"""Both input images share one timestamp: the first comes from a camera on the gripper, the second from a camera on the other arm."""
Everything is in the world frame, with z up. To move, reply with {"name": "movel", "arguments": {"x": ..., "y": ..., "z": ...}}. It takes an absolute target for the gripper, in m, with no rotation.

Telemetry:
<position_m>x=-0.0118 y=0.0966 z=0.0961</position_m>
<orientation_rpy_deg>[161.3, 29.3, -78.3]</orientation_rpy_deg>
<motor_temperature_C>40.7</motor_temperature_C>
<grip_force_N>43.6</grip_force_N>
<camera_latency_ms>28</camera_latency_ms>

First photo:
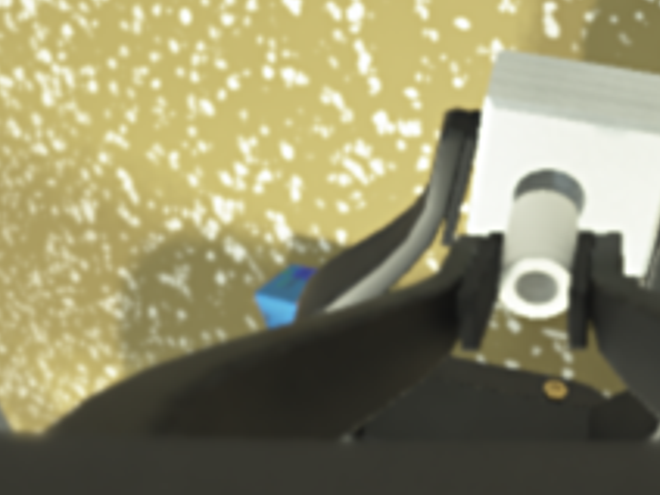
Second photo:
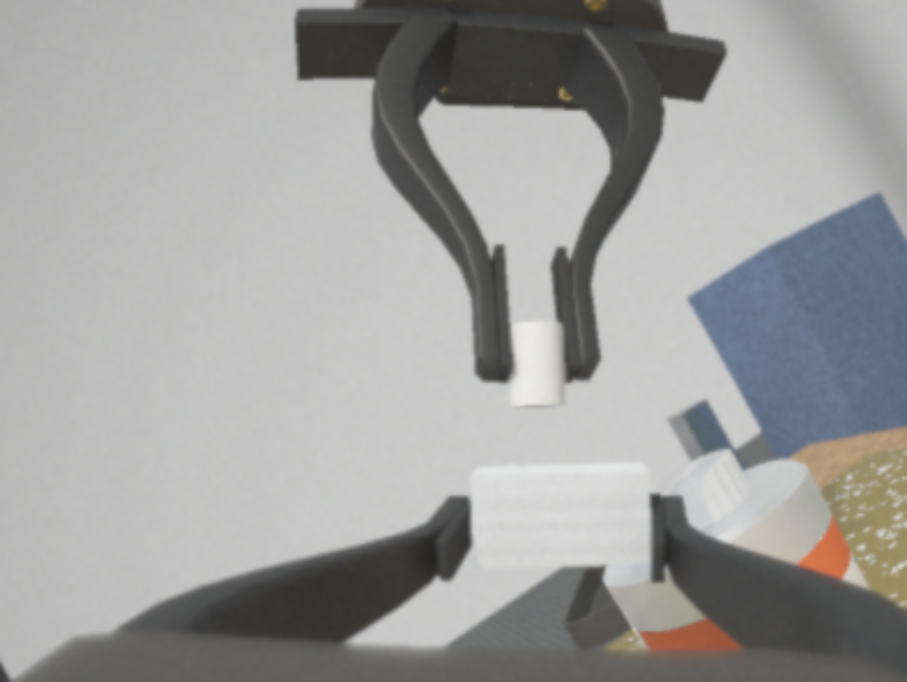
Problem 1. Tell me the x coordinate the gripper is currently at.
-0.0118 m
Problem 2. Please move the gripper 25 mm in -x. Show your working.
Now at x=-0.0118 y=0.0966 z=0.0961
Move by x=-0.0250 y=0.0000 z=0.0000
x: -0.0118 - 0.0250 = -0.0368
y: 0.0966 + 0.0000 = 0.0966
z: 0.0961 + 0.0000 = 0.0961
So: {"name": "movel", "arguments": {"x": -0.0368, "y": 0.0966, "z": 0.0961}}
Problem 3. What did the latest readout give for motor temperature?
40.7 C
